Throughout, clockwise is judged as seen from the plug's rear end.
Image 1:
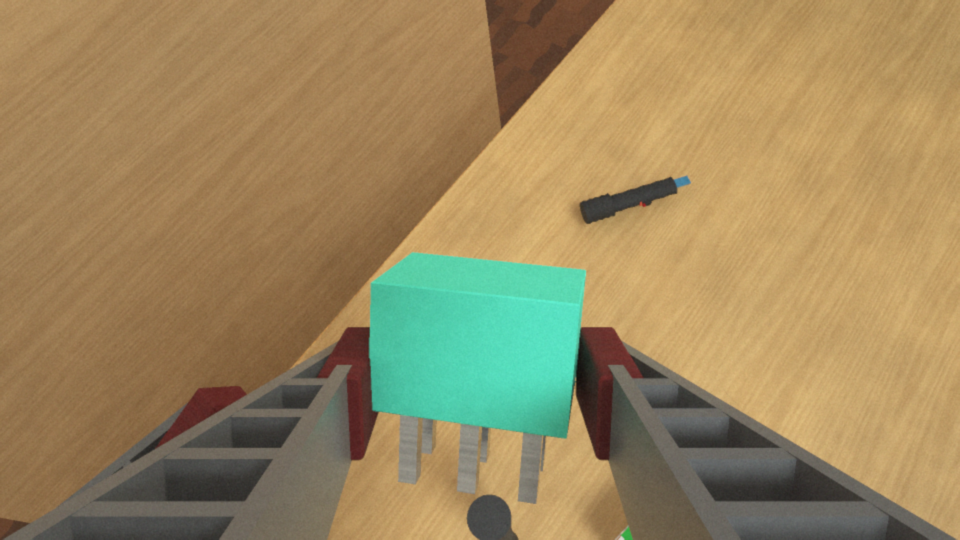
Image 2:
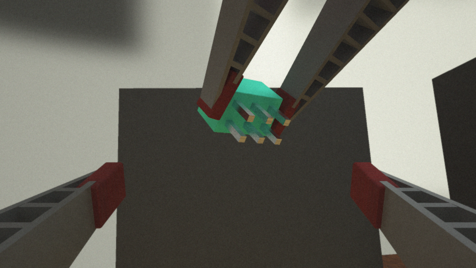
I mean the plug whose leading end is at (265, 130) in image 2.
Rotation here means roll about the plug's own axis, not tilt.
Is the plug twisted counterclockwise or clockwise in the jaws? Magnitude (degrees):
clockwise, 11.2°

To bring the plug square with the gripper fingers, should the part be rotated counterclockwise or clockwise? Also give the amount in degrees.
counterclockwise, 11.2°
